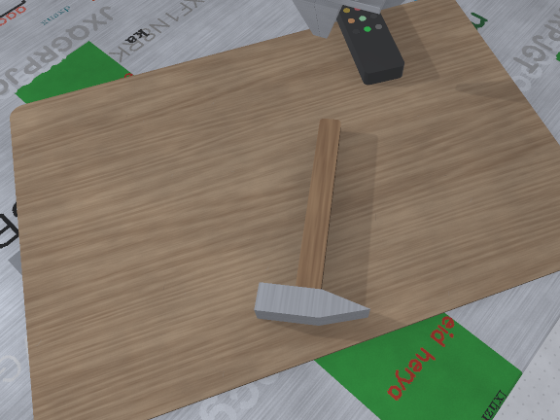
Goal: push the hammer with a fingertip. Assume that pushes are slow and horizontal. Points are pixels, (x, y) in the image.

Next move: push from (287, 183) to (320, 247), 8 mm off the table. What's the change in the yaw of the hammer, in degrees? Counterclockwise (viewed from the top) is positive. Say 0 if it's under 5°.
-25
